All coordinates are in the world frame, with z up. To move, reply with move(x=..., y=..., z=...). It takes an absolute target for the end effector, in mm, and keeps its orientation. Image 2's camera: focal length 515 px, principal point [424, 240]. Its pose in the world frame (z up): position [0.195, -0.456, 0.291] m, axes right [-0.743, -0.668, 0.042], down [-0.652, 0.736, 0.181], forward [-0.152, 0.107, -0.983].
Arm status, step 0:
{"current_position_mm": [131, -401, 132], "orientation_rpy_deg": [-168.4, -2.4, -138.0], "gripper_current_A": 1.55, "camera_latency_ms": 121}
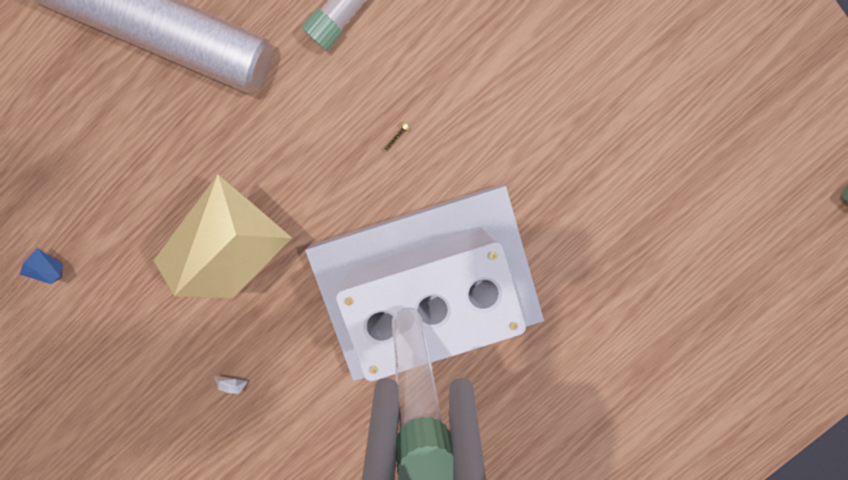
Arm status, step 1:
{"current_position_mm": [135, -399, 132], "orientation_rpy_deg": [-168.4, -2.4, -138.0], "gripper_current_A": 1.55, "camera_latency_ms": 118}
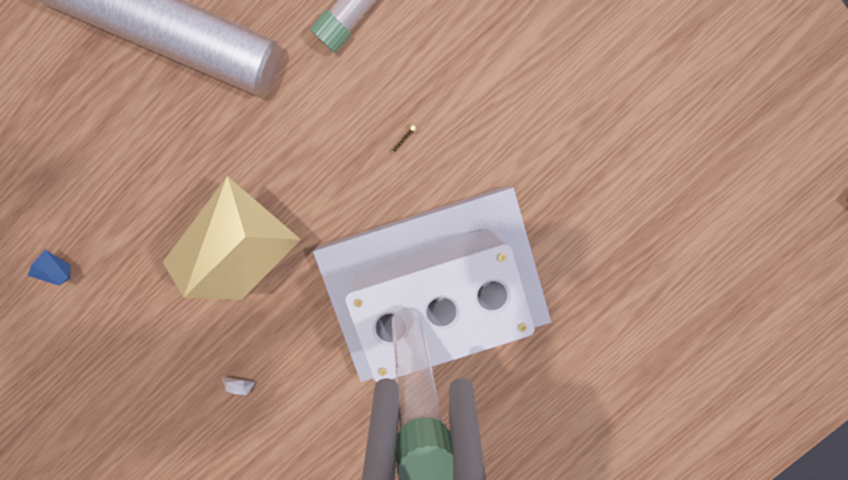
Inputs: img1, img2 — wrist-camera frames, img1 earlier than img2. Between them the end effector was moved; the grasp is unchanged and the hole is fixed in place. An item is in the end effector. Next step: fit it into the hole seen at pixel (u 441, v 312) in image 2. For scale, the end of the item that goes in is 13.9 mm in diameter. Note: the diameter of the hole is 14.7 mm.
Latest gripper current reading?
1.55 A
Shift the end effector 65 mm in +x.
move(x=200, y=-399, z=132)
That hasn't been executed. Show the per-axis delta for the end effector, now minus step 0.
[4, 2, 0]
